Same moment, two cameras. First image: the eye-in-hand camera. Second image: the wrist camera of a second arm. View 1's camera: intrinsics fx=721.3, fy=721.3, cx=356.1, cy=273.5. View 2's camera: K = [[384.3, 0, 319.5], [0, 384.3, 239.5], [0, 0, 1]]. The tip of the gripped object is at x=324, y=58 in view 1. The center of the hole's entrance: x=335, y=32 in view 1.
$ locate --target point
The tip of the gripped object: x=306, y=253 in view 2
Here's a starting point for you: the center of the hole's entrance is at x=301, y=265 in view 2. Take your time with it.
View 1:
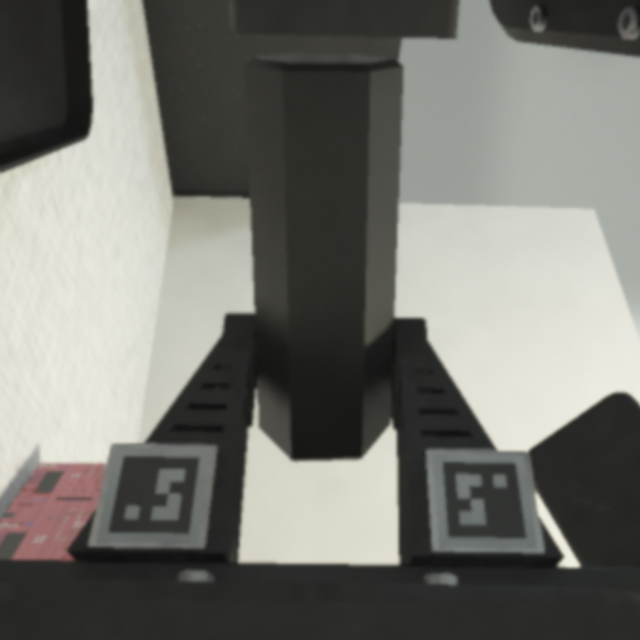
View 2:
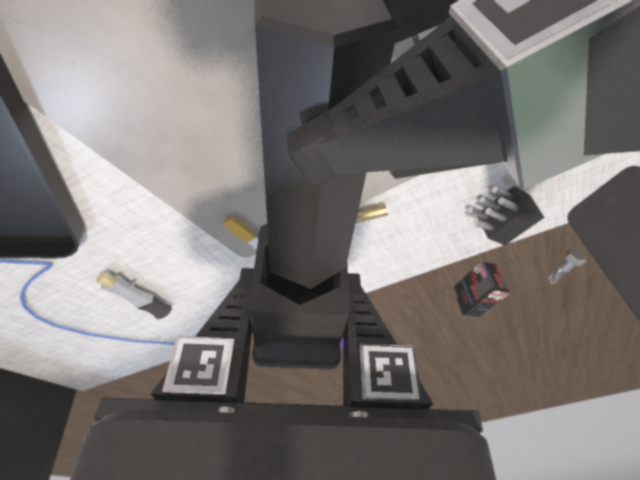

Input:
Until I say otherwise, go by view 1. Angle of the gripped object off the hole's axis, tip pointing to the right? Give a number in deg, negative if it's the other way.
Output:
-1

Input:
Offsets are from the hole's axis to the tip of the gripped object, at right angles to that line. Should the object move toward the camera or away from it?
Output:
away

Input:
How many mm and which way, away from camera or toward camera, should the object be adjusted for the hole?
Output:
2 mm away from the camera.

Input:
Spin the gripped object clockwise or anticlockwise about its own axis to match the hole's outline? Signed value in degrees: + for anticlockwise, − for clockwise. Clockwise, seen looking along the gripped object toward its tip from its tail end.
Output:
-7

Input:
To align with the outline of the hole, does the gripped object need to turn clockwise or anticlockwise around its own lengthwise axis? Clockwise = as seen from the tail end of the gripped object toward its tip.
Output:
Clockwise

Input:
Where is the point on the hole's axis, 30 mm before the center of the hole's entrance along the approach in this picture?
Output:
x=331, y=205

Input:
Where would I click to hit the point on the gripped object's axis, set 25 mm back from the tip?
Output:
x=325, y=202

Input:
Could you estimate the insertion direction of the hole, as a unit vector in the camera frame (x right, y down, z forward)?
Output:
[0.03, -0.94, -0.35]

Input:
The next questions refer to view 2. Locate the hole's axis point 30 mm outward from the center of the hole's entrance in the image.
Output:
x=304, y=200

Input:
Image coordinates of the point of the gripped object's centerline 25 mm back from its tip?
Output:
x=310, y=199

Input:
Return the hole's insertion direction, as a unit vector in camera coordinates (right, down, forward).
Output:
[-0.07, 0.63, 0.78]

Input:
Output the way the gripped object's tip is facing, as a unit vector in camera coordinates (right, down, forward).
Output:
[-0.07, 0.61, 0.79]

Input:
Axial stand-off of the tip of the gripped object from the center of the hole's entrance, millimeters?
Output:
4 mm

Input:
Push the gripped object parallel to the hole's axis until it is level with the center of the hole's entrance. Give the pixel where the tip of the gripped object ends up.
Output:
x=305, y=261

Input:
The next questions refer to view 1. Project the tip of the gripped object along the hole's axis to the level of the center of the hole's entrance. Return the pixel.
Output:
x=325, y=32
